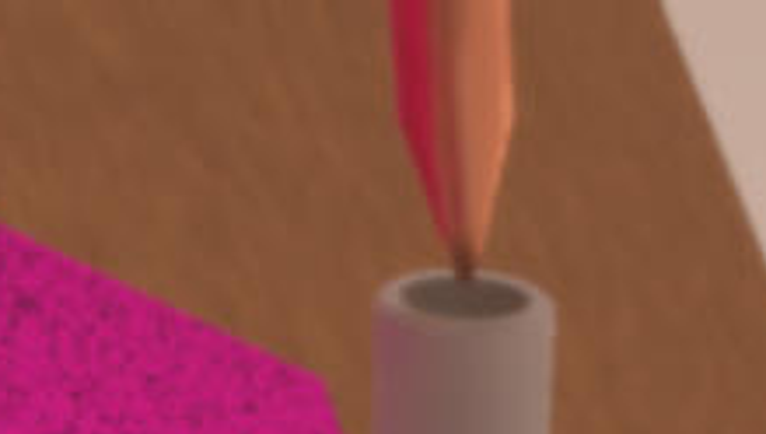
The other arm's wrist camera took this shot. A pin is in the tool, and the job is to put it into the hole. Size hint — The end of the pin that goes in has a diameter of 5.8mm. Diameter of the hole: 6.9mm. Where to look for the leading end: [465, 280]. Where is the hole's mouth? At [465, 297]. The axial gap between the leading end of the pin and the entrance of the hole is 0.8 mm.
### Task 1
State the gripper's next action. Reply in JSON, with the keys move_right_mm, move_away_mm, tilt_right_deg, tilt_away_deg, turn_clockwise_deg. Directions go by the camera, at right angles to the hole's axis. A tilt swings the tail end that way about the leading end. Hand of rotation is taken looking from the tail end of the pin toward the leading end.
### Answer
{"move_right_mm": 0.0, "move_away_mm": -0.3, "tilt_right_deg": 5, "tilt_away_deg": 5, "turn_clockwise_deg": 0}
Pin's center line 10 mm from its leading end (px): [454, 91]
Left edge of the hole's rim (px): [399, 293]
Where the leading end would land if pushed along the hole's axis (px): [464, 295]
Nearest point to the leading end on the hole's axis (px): [465, 281]
